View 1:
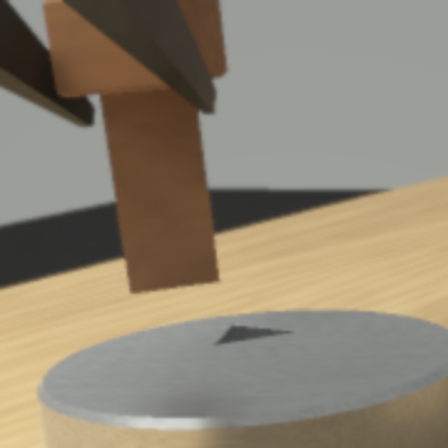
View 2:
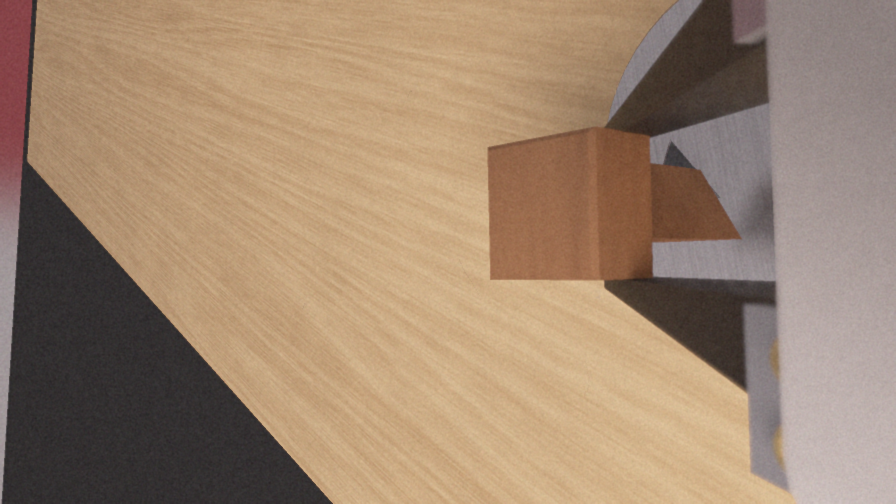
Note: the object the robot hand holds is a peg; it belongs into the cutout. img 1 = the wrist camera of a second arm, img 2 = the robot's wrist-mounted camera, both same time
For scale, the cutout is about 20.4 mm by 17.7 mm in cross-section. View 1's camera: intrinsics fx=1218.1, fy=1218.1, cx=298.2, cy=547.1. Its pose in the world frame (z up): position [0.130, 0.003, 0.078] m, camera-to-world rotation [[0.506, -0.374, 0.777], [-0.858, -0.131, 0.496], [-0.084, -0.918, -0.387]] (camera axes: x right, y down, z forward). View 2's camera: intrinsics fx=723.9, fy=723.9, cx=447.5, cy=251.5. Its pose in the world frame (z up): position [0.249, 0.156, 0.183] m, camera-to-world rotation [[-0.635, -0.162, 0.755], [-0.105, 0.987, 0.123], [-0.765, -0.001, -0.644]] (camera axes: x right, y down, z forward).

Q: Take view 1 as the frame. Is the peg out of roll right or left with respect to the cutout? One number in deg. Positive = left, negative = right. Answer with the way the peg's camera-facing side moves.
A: 10
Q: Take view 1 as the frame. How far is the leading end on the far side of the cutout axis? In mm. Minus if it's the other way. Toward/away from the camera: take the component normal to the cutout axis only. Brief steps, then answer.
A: View 1: leading end at (173, 283), cutout at (248, 333)
View 2: leading end at (701, 217), cutout at (678, 184)
Let g be the gap along the axis, d the offset away from view 1's camera, and s the offset to the right in view 1
s ≈ -15.2 mm
In view 1 it looks 11.9 mm out along the axis: 0.98 g + 0.22 d + 0.01 s = 11.9
In view 2 it looks 6.7 mm across the axis (down is positive): 0.58 d - 0.81 s = 6.7
Solving: g = 14.5 mm, d = -9.7 mm
=> -9.7
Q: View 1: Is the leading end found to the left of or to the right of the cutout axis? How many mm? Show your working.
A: Leading end at (173, 283), cutout at (248, 333)
Gap along the axis ≈ 14.5 mm
Pushed straight in, it lands at (181, 349)
Its miss has a component of 68.5 px left
Scale that way ≈ 4.52 px/mm
Offset = 68.5 / 4.52 = 15.2 mm
=> left, 15.2 mm
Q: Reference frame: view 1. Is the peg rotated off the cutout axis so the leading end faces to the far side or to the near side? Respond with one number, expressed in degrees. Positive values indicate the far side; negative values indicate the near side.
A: 1
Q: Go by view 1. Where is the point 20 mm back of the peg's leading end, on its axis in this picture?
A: (159, 186)
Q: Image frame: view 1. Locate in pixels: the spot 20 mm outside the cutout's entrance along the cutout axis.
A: (239, 243)
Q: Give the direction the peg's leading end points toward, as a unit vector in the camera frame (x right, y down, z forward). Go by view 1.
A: [0.10, 0.91, 0.41]
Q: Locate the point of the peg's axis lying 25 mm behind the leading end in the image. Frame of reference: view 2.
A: (639, 213)
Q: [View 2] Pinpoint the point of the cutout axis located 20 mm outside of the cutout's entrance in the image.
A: (631, 179)
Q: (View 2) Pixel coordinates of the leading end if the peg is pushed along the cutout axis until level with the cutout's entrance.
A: (733, 219)
